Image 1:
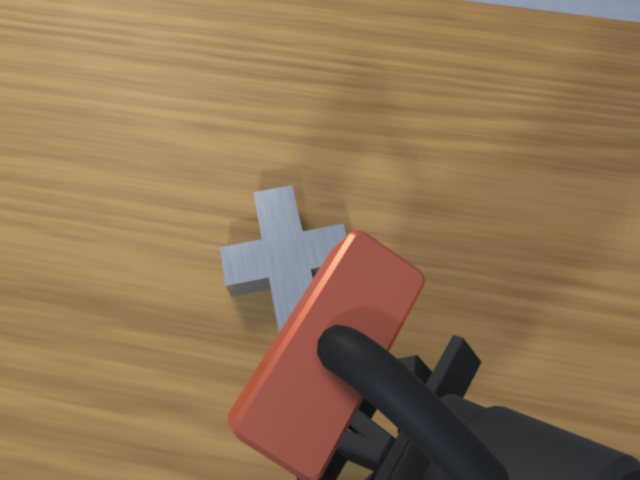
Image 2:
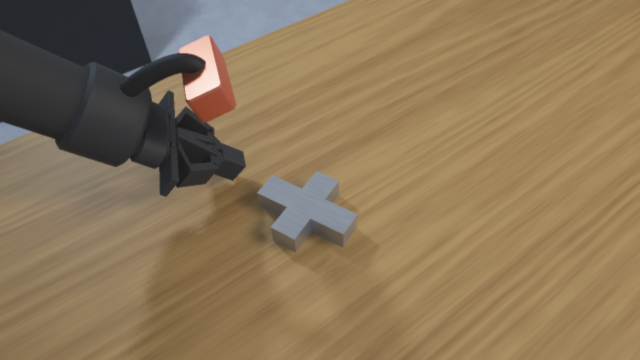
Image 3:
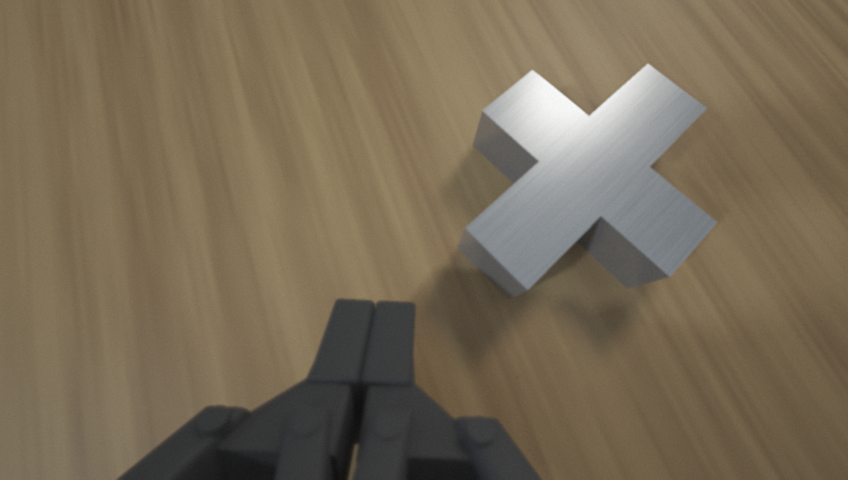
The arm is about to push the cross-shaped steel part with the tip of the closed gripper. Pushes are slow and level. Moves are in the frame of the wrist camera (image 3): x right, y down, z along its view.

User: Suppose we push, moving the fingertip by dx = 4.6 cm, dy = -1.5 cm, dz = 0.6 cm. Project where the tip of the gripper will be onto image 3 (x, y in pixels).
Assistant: (543, 271)

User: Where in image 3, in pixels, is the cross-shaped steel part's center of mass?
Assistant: (579, 179)

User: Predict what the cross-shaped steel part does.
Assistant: It slides, and turns counterclockwise by about 15° (seen from above).

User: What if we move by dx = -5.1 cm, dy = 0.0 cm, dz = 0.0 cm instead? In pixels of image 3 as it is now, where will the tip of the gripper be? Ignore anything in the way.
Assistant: (181, 331)
